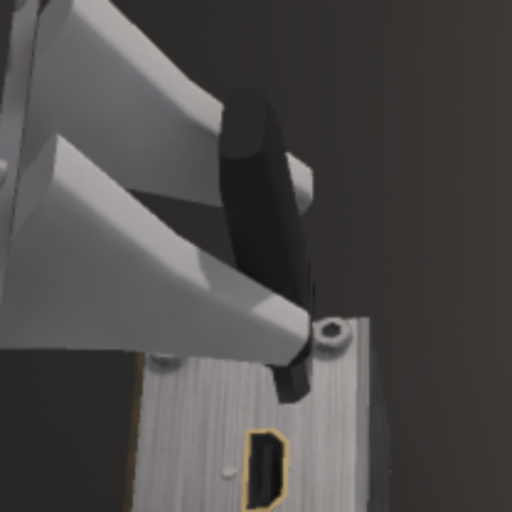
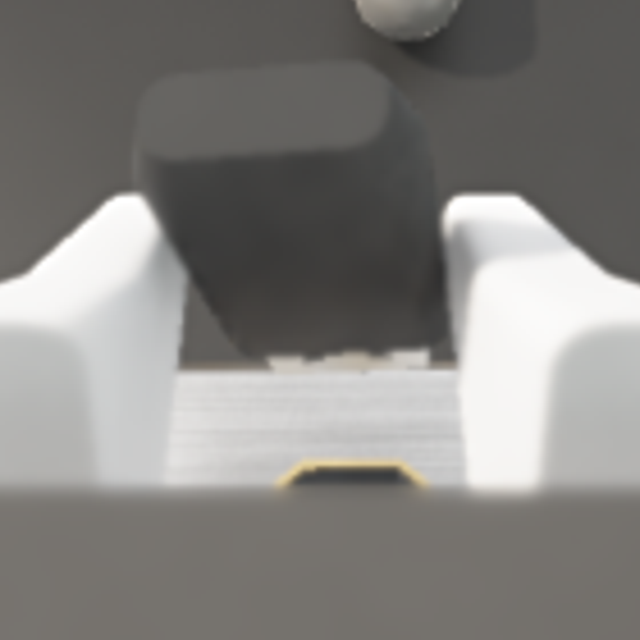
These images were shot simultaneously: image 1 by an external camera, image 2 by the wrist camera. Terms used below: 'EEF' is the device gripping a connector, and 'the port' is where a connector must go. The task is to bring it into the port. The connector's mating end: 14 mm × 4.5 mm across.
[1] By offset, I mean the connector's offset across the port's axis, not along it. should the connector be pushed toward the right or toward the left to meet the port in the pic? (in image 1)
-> toward the left

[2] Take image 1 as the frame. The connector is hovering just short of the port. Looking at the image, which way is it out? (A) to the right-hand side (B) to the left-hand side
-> A

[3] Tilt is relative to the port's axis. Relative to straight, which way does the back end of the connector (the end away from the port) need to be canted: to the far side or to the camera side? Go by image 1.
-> Camera side

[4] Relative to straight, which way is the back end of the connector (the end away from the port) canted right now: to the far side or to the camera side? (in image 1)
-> Far side
